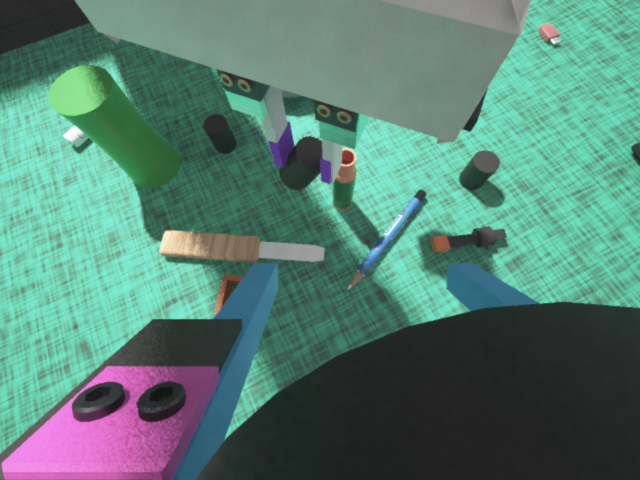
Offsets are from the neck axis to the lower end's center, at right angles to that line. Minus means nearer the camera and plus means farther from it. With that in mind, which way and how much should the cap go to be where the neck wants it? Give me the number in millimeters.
+14.4 mm
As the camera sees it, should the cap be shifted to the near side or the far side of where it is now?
the far side
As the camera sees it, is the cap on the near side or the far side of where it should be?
the near side
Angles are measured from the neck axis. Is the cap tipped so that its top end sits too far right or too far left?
right
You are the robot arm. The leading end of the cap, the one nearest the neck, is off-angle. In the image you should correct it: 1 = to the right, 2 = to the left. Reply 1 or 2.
1
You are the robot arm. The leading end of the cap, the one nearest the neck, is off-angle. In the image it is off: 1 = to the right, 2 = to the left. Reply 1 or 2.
2
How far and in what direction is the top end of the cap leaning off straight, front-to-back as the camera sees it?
5.1° toward the camera
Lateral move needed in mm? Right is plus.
33.5 mm
